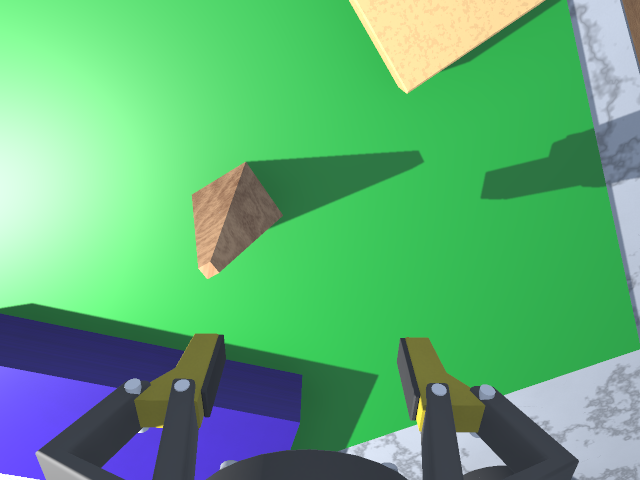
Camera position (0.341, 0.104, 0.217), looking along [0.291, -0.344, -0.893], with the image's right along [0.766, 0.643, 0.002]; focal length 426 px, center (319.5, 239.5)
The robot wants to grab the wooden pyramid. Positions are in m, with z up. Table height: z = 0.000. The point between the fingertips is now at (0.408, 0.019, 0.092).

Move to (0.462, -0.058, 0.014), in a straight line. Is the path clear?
No.

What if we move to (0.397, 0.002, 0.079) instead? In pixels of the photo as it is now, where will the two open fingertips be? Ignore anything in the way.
(184, 336) and (344, 339)
